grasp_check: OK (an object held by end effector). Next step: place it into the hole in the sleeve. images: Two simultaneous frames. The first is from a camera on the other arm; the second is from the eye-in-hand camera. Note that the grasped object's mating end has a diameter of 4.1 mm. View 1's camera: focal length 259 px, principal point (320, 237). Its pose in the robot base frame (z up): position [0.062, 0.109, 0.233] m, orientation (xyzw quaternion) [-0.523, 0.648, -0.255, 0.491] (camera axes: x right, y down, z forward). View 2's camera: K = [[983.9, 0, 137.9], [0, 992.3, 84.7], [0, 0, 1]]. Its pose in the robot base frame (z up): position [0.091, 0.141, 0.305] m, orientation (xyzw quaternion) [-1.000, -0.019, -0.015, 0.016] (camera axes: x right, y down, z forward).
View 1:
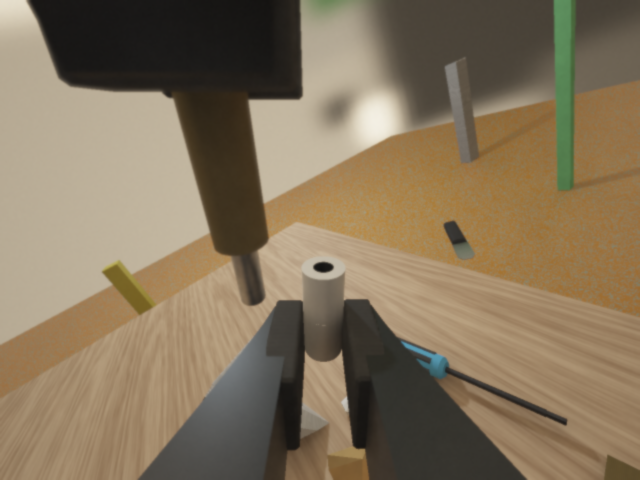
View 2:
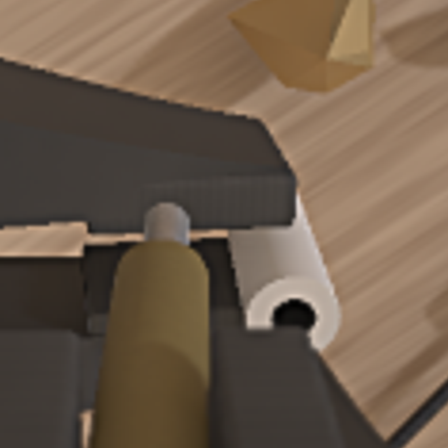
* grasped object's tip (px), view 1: (253, 297)
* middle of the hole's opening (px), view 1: (323, 267)
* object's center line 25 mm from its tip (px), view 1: (221, 143)
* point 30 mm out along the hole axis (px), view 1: (323, 116)
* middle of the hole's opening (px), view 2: (293, 319)
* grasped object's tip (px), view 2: (166, 221)
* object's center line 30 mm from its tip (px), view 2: (150, 423)
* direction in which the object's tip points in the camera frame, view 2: [0.06, -0.31, 0.95]
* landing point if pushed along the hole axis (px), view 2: (165, 211)
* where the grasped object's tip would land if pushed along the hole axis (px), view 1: (255, 308)
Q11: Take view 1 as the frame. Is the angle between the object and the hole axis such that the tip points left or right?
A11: right
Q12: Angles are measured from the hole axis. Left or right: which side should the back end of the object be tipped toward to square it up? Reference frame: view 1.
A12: Right
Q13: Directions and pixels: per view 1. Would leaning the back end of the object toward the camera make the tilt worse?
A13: Yes
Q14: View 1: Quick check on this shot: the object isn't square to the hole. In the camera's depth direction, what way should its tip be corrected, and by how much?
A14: Toward the camera, 4°
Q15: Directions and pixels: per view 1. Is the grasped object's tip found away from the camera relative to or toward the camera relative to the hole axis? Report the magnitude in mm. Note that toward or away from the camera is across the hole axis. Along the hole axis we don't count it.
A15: toward, 11.7 mm
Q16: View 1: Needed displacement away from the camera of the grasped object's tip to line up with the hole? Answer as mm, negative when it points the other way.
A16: +11.7
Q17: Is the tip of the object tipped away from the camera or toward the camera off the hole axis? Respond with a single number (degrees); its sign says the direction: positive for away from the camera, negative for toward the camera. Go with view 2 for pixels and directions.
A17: +2
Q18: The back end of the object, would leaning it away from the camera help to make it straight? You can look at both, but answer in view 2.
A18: Yes
